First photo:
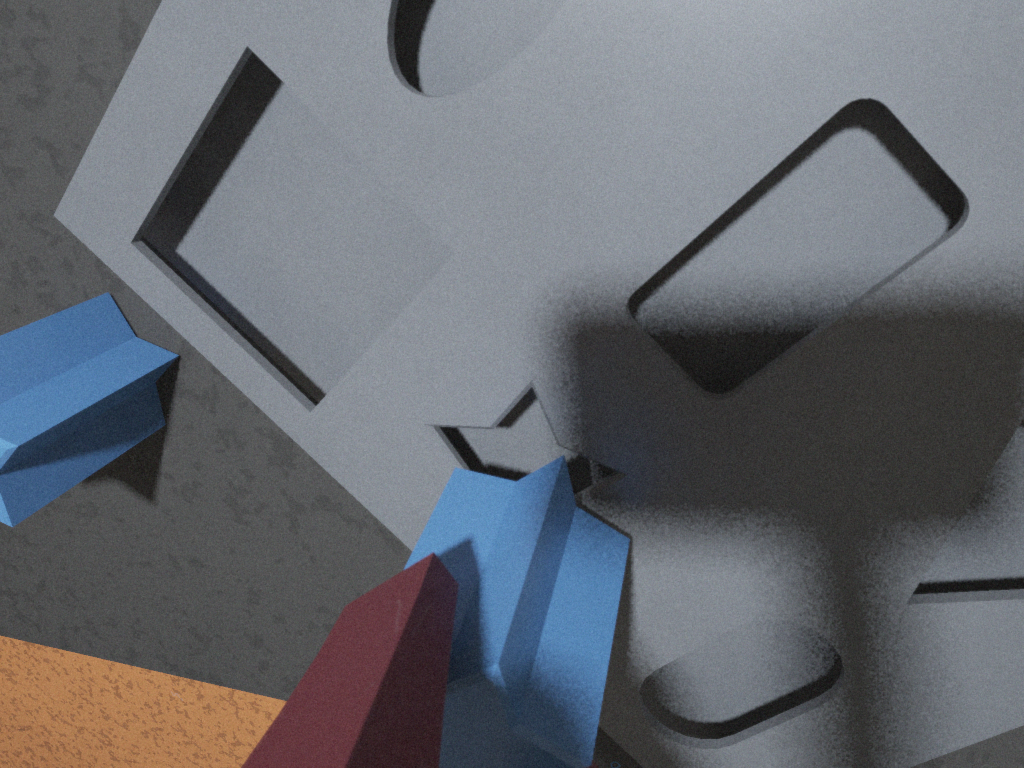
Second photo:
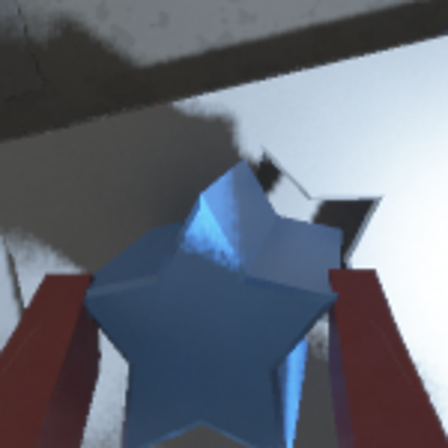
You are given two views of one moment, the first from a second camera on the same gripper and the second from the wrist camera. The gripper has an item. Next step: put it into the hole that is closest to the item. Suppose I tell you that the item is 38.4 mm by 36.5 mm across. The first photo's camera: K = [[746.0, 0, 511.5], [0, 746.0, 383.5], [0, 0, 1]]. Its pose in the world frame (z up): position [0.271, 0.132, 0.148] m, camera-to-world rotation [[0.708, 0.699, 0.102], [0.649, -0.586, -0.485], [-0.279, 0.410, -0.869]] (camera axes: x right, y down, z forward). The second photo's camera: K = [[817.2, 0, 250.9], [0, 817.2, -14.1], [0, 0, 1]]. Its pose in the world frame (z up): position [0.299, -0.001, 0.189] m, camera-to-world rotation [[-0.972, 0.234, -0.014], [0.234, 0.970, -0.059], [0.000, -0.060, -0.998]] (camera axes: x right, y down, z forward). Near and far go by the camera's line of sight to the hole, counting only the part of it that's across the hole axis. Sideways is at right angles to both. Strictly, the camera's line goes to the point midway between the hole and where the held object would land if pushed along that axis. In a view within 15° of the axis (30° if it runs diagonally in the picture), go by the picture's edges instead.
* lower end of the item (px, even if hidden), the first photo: x=533, y=520
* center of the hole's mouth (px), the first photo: x=518, y=477
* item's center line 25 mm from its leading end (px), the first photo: x=503, y=611
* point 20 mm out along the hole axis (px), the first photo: x=489, y=532
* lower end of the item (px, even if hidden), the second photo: x=246, y=259
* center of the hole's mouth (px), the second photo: x=287, y=255
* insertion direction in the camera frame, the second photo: [0.00, 0.06, 1.00]
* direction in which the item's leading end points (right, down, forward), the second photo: [0.12, 0.10, 0.99]
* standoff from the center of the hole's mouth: 0.42 cm
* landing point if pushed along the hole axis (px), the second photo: x=246, y=254
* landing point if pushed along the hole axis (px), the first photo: x=538, y=508
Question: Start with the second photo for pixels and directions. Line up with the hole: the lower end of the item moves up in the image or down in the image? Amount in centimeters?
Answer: 0.02 cm down
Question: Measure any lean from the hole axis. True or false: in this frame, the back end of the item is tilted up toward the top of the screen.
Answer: True
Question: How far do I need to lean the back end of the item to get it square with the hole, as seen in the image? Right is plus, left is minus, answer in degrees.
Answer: 7°
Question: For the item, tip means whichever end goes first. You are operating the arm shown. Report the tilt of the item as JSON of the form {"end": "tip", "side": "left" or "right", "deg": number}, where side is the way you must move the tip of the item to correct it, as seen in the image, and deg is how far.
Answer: {"end": "tip", "side": "left", "deg": 7}
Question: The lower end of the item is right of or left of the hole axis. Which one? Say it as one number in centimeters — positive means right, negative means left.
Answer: -0.84
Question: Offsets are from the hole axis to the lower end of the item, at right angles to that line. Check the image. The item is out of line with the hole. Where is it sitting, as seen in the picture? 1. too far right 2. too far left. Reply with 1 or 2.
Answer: 2
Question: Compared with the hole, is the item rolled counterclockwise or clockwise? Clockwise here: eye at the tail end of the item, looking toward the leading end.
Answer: clockwise
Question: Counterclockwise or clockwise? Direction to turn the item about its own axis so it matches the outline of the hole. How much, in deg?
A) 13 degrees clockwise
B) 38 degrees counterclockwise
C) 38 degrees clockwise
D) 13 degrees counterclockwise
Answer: D
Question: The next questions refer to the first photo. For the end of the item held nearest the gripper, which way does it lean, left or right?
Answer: right
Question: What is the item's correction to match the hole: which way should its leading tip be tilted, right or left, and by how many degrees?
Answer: Right, 4 degrees
